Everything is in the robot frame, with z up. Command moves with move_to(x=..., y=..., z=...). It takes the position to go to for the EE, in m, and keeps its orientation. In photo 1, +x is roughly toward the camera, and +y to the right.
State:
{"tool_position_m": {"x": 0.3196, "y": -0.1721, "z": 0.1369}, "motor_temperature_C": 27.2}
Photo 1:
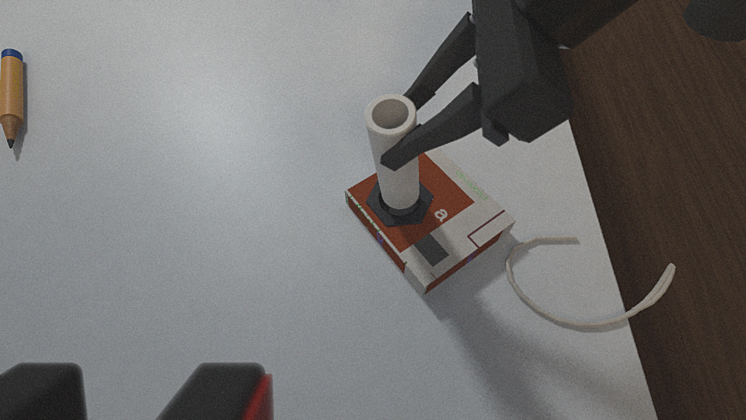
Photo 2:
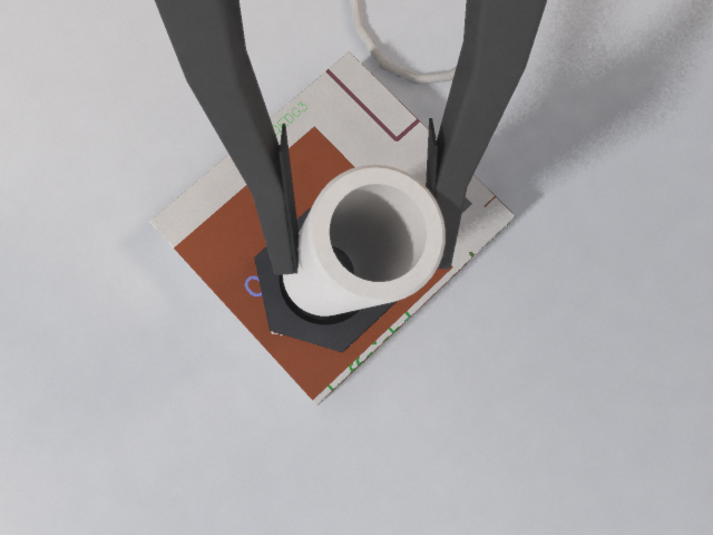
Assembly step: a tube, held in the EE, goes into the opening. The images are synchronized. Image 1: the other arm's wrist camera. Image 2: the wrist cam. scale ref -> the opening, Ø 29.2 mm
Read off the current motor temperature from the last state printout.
27.2 C

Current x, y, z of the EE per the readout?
{"x": 0.3196, "y": -0.1721, "z": 0.1369}
